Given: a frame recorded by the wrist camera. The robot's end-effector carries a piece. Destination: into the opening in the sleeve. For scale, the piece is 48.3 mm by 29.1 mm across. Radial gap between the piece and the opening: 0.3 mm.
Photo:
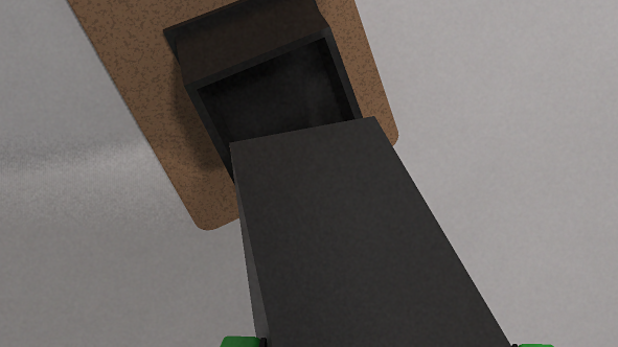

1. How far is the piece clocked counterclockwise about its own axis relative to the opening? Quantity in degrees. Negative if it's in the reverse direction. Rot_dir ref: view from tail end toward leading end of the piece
-15
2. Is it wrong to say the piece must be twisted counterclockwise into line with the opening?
No
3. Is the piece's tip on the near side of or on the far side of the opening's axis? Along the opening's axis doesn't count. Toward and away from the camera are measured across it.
Far side
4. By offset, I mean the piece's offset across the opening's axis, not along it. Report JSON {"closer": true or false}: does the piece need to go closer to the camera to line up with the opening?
{"closer": true}
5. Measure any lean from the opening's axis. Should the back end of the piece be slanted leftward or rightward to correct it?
It should be slanted rightward.
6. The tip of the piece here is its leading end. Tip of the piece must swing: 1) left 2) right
1
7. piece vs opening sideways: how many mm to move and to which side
4 mm, right
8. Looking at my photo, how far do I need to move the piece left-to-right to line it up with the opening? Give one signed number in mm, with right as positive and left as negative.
+4 mm
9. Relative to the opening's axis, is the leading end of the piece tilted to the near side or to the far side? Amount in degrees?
0 degrees
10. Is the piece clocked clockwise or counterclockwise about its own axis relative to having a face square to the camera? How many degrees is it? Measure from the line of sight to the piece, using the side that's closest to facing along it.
Clockwise, 11 degrees
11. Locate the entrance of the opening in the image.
(298, 147)
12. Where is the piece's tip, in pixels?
(312, 224)
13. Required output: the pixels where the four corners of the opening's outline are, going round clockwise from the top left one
(196, 89), (324, 37), (383, 194), (275, 246)
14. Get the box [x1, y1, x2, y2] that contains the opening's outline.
[196, 37, 383, 246]
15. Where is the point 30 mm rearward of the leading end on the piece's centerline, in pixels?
(347, 327)
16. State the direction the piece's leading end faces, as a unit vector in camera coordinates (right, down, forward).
[-0.37, -0.40, 0.84]
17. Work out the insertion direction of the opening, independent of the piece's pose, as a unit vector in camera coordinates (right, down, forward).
[-0.39, -0.39, 0.83]
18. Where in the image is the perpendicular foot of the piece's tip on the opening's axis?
(321, 199)
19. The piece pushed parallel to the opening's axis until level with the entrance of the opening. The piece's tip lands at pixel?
(290, 169)
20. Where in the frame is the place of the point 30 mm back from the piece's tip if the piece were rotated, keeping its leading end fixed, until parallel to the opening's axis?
(351, 325)
